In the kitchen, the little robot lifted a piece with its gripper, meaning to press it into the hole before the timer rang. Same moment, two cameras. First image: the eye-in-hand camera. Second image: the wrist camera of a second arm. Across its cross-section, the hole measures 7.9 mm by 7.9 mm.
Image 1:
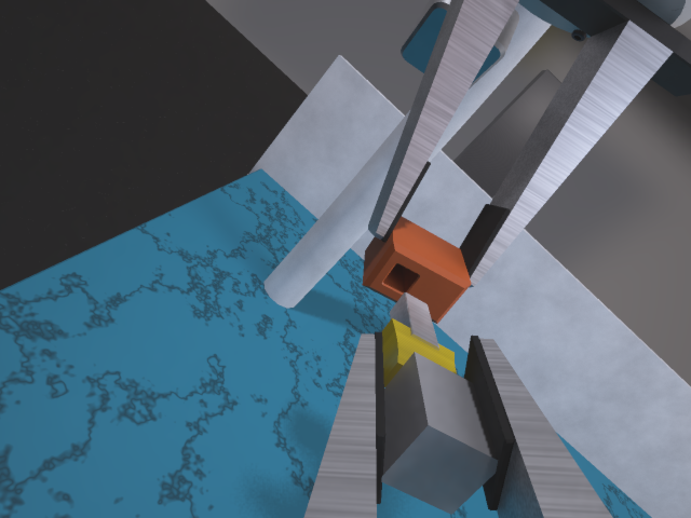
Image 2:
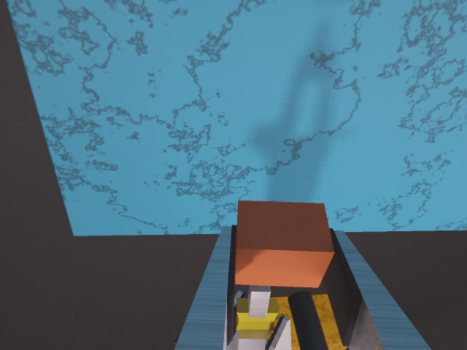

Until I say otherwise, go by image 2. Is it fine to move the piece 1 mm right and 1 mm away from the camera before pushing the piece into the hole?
No. That move goes the wrong way. Swing the piece's back end 6 degrees away from the camera, pivoting on its tip. Move the piece 1 mm left and 1 mm away from the camera. Then slide it straight in.
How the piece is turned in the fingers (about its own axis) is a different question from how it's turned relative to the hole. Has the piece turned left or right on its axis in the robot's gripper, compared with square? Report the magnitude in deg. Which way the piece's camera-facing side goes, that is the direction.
right, 30 degrees
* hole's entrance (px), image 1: (400, 279)
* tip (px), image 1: (408, 308)
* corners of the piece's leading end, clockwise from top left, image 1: (404, 291), (427, 304), (411, 324), (388, 311)
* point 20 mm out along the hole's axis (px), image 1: (403, 319)
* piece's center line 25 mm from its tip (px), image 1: (419, 364)
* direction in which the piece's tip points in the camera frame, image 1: [0.03, -0.40, 0.92]
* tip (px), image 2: (260, 283)
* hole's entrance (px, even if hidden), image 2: (259, 263)
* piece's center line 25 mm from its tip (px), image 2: (256, 313)
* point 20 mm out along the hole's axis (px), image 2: (255, 287)
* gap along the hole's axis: 15 mm
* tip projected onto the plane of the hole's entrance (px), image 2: (262, 265)
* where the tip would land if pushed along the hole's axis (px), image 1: (405, 279)
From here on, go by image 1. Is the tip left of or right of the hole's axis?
right
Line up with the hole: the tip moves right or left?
left
